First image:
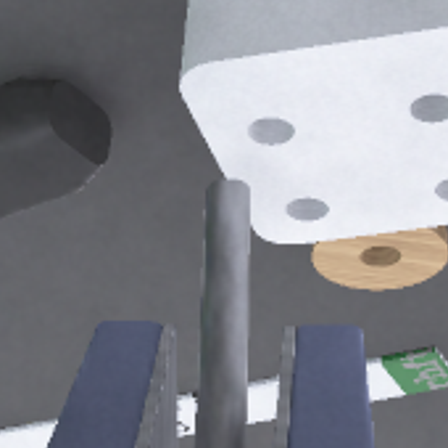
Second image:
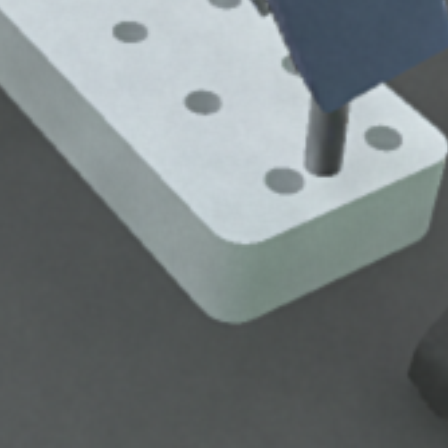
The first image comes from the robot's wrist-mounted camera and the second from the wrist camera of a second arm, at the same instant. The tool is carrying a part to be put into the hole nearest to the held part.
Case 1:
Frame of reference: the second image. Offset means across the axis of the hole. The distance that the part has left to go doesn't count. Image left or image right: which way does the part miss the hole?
Image right
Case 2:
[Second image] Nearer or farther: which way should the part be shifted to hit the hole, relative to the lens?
Farther
